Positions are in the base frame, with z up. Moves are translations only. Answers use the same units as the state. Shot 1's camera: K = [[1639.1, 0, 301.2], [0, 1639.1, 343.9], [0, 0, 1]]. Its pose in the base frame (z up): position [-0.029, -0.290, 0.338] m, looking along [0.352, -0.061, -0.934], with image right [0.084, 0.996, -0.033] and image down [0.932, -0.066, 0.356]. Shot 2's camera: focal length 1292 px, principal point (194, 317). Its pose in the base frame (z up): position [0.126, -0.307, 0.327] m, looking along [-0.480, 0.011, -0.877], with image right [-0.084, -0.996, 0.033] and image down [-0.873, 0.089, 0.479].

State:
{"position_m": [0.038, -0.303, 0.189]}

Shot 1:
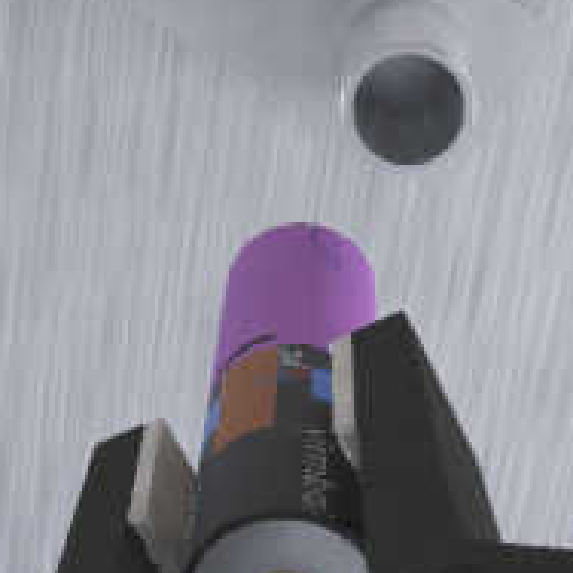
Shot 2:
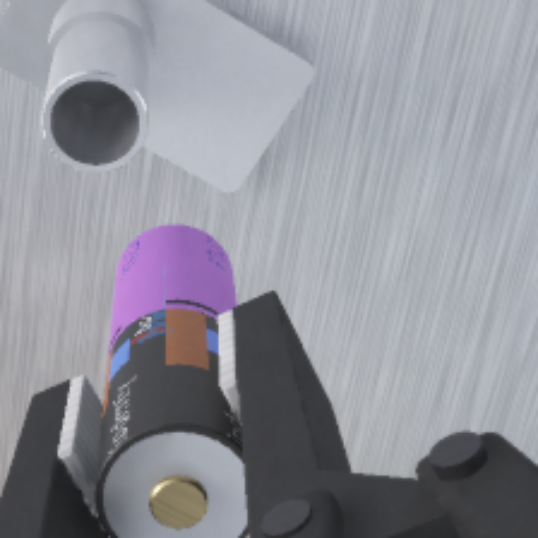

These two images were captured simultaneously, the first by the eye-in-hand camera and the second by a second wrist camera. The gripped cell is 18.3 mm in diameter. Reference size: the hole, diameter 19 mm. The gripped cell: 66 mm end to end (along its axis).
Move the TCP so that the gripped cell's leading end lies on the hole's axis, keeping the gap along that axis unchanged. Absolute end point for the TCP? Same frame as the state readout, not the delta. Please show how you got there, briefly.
Now at [0.038, -0.303, 0.189]
Move by [-0.003, 0.016, 0.000]
x: 0.038 - 0.003 = 0.035
y: -0.303 + 0.016 = -0.287
z: 0.189 + 0.000 = 0.189
Answer: [0.035, -0.287, 0.189]
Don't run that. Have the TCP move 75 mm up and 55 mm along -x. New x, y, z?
[-0.017, -0.303, 0.264]
